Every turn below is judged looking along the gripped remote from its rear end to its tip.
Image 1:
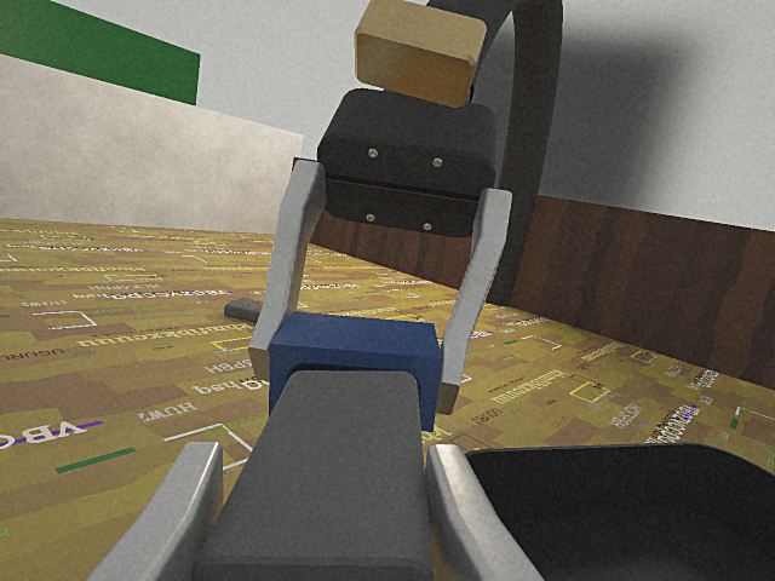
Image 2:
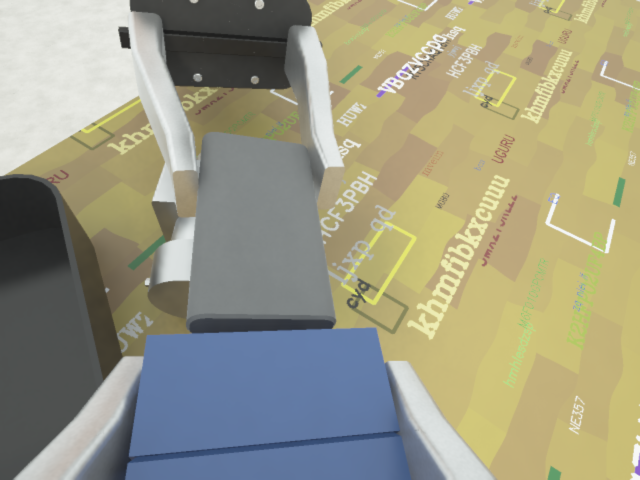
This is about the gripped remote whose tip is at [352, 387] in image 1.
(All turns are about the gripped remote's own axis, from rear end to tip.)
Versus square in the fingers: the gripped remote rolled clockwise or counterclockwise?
counterclockwise
